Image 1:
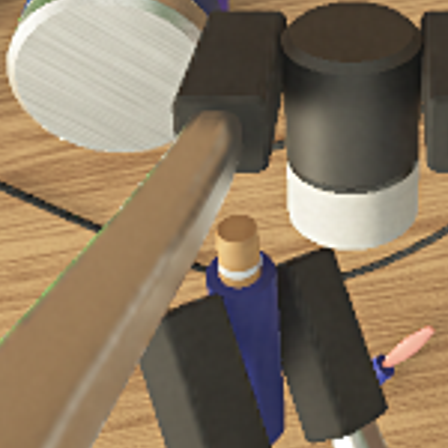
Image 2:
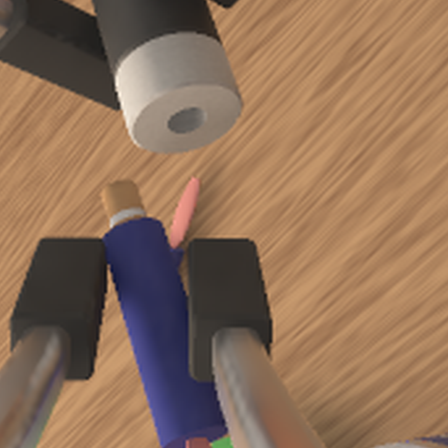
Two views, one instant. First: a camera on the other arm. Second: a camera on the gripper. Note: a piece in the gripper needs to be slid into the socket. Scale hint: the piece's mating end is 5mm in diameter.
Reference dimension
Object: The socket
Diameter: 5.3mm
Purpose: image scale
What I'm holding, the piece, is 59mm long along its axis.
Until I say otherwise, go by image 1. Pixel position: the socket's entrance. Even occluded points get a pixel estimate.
[353, 208]
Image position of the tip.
[236, 228]
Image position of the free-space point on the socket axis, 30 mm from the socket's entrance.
[355, 391]
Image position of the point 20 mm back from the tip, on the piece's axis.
[247, 347]
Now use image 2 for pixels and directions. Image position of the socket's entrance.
[187, 120]
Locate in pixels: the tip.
[118, 189]
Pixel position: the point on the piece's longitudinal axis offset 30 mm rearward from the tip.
[184, 400]
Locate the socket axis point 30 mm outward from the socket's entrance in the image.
[256, 334]
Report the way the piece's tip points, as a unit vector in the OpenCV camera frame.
[-0.30, -0.84, 0.45]
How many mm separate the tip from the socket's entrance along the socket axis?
2.0 mm
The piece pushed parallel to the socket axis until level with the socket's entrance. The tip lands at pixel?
[115, 176]
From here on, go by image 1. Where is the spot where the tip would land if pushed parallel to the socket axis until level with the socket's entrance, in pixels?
[235, 214]
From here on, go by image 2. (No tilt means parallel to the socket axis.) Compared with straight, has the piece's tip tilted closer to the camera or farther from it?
Closer to the camera.
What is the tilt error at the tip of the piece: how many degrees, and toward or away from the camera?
2° toward the camera
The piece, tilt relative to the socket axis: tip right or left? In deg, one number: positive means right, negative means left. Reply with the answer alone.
-2
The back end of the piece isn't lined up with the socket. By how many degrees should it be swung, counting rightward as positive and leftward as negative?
-2°
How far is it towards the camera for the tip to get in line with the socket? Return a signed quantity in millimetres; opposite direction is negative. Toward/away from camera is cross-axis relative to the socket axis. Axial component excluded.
8.0
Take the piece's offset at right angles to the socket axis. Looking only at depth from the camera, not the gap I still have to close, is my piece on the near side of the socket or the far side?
It's on the far side.
